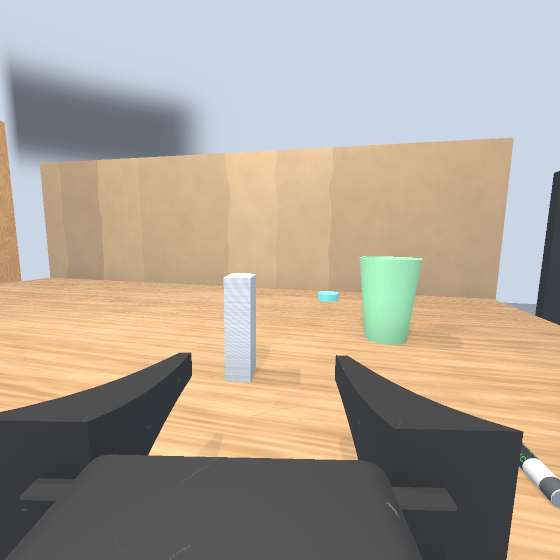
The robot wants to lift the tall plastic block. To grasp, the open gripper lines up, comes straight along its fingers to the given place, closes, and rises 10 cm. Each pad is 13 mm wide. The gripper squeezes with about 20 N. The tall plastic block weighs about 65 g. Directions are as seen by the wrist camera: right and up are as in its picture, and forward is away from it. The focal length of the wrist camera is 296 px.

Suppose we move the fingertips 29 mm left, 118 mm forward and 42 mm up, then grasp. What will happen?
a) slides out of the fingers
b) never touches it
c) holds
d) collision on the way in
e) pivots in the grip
c

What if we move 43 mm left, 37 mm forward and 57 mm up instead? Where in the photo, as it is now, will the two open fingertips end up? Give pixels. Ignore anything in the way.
[140, 256] and [255, 258]

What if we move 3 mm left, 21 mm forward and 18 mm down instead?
[197, 385] and [323, 388]
